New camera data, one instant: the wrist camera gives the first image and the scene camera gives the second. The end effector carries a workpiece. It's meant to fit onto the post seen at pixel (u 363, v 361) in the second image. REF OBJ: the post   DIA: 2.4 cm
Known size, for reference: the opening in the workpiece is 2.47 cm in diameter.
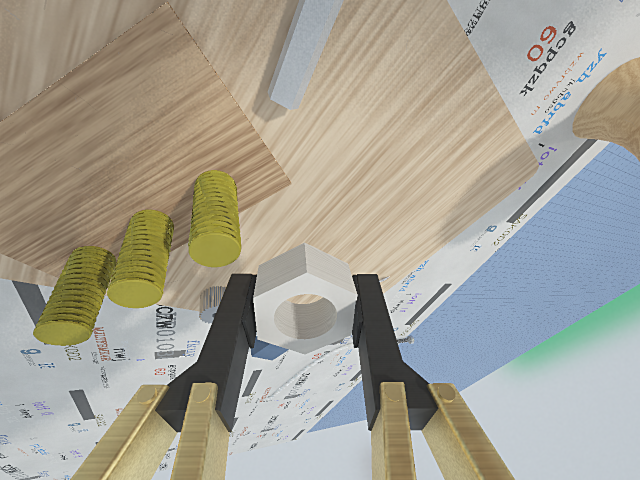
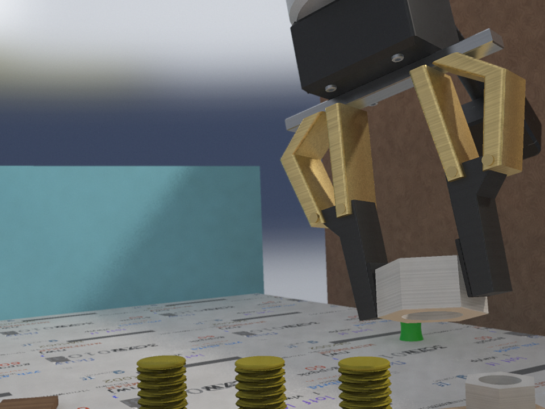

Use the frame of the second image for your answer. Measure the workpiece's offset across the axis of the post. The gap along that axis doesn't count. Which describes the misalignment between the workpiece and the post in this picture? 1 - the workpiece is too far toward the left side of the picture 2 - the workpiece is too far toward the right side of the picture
2
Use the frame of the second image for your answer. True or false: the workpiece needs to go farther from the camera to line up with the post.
True
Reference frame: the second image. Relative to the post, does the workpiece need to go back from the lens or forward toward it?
Back from the lens, 23.3 mm.
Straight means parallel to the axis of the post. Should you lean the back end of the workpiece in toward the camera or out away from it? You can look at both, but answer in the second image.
toward
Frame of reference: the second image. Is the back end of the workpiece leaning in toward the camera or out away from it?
away
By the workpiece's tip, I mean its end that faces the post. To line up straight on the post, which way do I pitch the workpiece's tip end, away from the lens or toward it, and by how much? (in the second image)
Away from the lens, 17°
